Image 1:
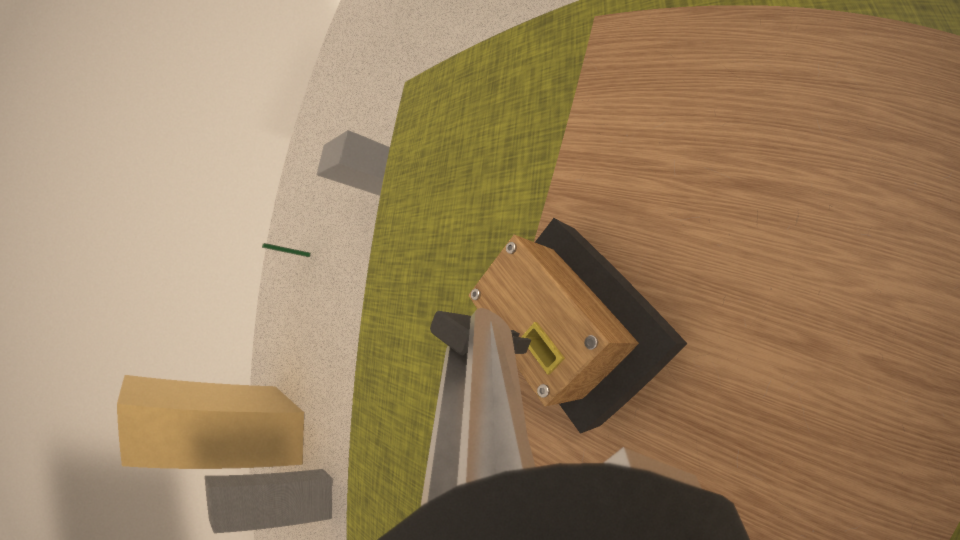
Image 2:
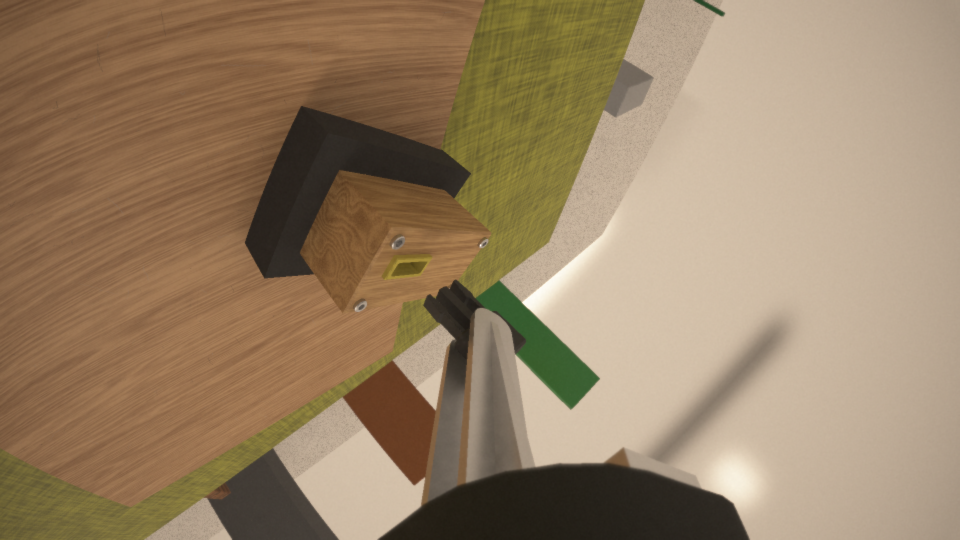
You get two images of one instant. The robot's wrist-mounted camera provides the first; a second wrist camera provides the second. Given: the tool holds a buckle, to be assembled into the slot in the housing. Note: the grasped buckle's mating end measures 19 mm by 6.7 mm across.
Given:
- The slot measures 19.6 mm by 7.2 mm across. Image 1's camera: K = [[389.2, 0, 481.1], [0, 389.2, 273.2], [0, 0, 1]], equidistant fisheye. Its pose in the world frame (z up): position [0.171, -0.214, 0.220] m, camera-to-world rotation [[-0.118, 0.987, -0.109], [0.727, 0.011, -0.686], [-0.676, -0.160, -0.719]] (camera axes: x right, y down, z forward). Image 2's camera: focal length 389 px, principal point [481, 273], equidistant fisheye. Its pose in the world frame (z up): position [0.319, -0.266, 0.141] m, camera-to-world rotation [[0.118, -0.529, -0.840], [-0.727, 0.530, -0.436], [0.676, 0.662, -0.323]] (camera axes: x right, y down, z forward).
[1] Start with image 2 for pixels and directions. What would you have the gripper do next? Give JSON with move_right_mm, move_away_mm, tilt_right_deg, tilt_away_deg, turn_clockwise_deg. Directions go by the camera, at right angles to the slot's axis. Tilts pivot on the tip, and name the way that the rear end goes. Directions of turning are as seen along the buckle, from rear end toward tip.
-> {"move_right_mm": -2.5, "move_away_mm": -4.4, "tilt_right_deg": -1, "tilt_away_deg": -2, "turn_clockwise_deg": 23}

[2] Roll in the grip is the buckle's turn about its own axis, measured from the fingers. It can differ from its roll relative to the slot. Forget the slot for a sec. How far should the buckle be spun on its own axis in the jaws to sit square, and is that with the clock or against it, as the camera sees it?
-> 23 degrees with the clock

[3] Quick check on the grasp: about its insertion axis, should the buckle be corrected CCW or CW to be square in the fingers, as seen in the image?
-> CW
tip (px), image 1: [514, 338]
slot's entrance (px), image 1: [540, 347]
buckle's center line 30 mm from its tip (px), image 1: [465, 333]
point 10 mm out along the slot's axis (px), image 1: [527, 347]
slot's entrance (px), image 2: [409, 268]
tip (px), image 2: [439, 292]
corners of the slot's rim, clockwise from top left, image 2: [398, 262], [428, 261], [419, 273], [390, 276]
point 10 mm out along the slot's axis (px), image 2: [424, 284]
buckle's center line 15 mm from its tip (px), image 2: [464, 317]
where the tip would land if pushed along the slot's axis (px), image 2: [417, 268]
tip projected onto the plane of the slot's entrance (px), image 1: [534, 339]
